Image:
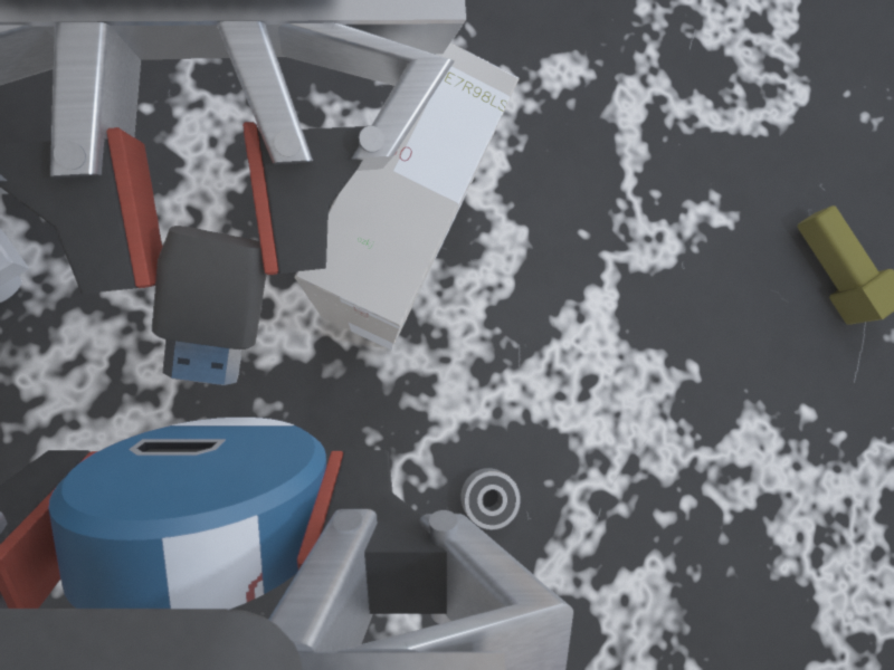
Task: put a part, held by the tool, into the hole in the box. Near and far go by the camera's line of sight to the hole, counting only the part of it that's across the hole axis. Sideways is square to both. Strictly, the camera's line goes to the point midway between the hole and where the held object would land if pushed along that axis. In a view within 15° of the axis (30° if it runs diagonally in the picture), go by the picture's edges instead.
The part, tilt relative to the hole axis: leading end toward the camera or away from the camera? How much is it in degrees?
12° away
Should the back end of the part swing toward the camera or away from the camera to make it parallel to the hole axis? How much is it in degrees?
12° away
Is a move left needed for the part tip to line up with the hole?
Yes
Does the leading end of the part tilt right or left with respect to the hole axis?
Left
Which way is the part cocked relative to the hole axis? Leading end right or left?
Left
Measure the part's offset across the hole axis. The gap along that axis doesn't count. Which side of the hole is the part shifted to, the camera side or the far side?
The far side, 7.2 mm.
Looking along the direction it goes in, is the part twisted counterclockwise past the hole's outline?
Yes.
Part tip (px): x=200, y=377
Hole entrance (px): x=175, y=447
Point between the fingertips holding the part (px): x=215, y=279
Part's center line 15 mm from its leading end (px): x=208, y=309
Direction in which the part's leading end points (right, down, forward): [-0.25, 0.92, 0.31]
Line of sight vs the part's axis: 63°
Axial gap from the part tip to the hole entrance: 11.2 mm
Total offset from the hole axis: 9.1 mm
